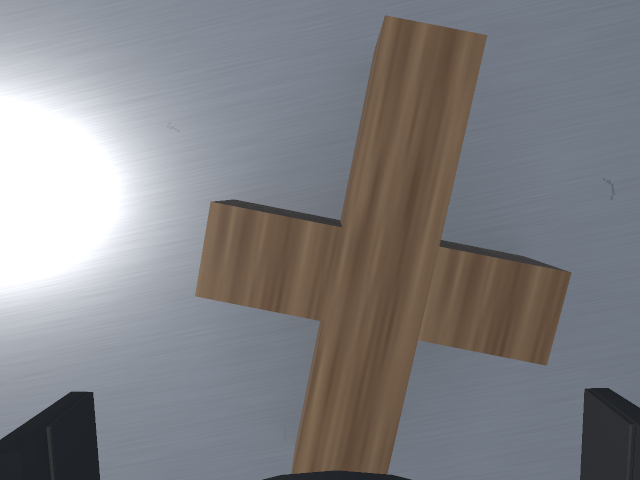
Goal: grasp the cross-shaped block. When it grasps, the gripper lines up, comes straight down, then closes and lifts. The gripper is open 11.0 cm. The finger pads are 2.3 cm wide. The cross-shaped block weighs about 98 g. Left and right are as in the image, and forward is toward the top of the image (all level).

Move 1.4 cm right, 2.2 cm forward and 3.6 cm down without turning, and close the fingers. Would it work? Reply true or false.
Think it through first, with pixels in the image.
Open fingertips: [199, 304] and [564, 300]
Their height above the table: 1.7 cm
Way in: clear.
The fingers overlap it by 1.3 cm from their tips.
Width at the pads: 10.0 cm
Once gripped, the pads press on it head-on.
Weight: about 98 g
Center of mass: [375, 274], 0.7 cm horizontally from the middle of where it's gripped
The pads can hold that.
Answer: true

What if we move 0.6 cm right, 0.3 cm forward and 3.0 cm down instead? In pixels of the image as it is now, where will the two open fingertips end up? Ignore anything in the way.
[172, 373] and [546, 370]

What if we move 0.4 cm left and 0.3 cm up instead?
[71, 446] and [569, 444]
